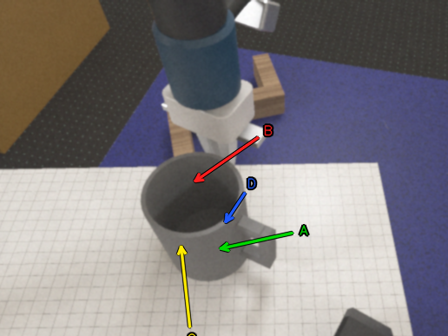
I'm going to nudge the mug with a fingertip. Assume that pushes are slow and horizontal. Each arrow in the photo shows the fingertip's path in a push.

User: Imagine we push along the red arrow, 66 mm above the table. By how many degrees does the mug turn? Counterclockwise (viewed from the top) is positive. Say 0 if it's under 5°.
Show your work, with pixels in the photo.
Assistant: The push goes from (257, 137) to (195, 181).
In the photo, it goes mostly left.
The center of mass is at (210, 226). Projected to the push's height, it's at (203, 207).
The push's line passes above the center of mass.
Pushing left, above the center of mass, turns it counterclockwise.
Answer: 18
